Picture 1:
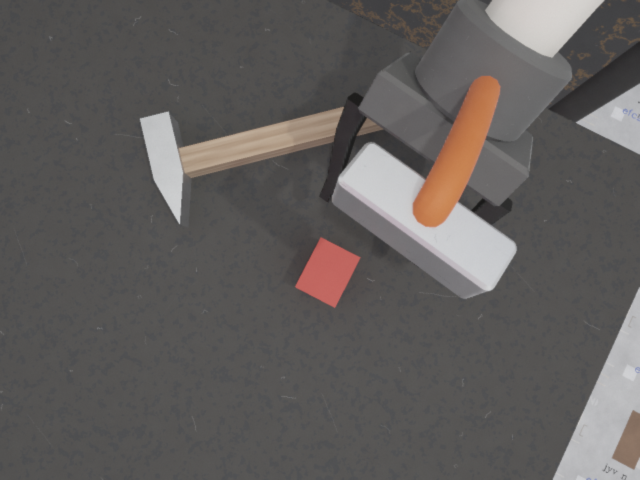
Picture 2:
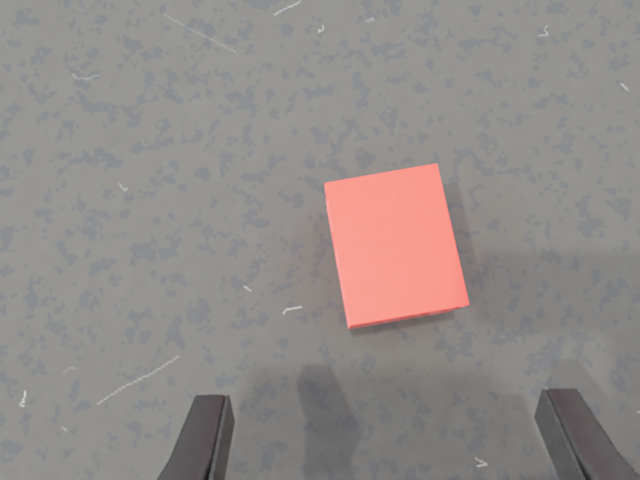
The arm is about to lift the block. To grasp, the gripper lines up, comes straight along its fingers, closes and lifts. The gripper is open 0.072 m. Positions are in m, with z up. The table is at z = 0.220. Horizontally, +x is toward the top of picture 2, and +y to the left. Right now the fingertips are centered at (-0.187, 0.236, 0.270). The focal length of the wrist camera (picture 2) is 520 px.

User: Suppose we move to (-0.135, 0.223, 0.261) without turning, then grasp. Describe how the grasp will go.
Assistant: The fingers miss it, and close on air.

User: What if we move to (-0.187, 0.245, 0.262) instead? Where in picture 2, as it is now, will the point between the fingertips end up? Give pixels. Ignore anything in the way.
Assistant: (344, 402)

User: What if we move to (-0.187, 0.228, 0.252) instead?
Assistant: (404, 398)

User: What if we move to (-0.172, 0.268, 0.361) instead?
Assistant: (37, 325)

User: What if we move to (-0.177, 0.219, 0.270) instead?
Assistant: (451, 359)
